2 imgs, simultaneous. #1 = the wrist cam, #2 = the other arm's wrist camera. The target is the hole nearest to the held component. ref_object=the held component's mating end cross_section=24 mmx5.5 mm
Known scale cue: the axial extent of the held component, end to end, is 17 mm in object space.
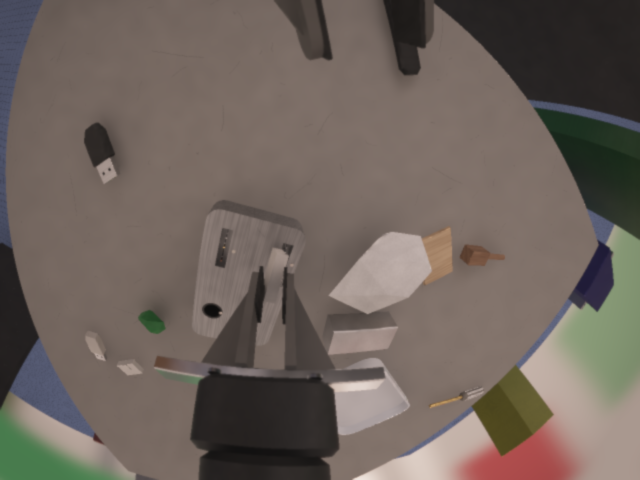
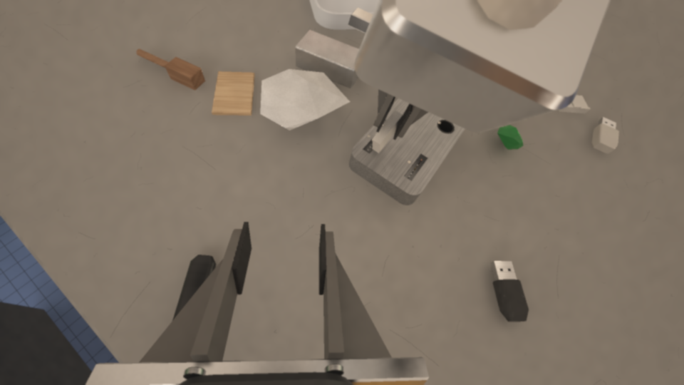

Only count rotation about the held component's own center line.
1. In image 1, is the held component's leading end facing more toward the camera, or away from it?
Away
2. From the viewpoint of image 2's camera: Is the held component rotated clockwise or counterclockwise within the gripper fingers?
Clockwise
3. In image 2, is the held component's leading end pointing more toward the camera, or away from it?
Away
